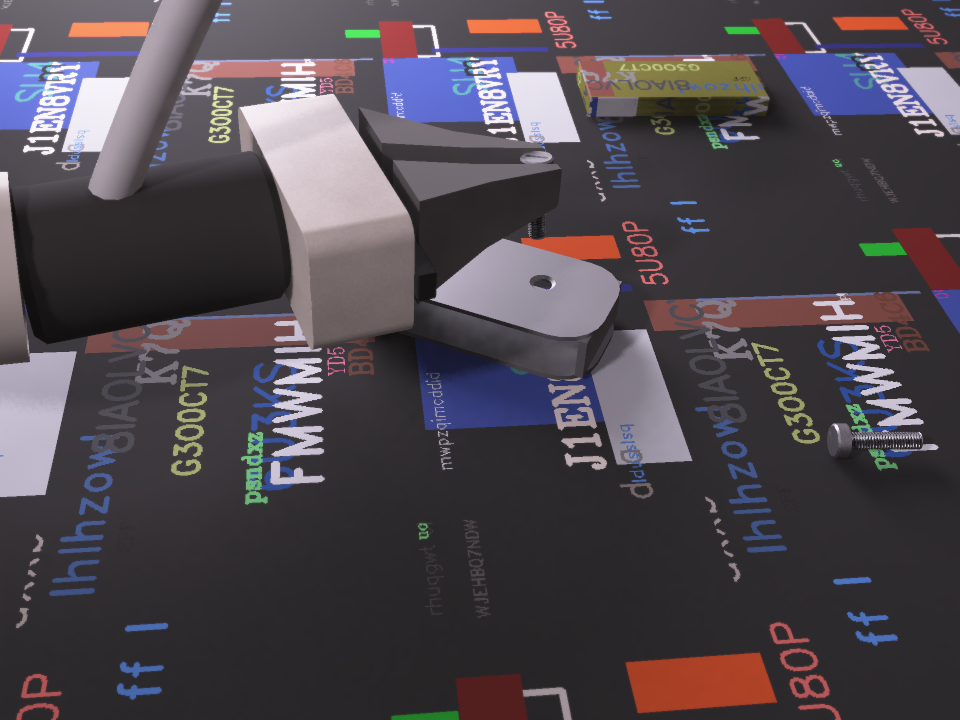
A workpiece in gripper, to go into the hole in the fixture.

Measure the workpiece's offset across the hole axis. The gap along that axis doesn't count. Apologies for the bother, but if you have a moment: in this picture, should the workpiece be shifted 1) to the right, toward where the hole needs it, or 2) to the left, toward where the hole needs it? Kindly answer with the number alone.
1
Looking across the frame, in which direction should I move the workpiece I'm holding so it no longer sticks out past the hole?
To the right.
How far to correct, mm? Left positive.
-3.4 mm
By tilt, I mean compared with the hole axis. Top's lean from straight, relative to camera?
8.3° away from the camera.
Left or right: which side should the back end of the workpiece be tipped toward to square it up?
Right
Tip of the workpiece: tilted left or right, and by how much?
Right by 5.1°
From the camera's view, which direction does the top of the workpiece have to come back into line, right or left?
Right
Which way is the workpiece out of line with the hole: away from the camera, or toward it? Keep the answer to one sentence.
It is out of line toward the camera.
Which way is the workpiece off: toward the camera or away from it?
Toward the camera, 1.6 mm.
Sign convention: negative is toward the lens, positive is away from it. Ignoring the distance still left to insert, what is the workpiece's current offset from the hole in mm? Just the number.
-1.6
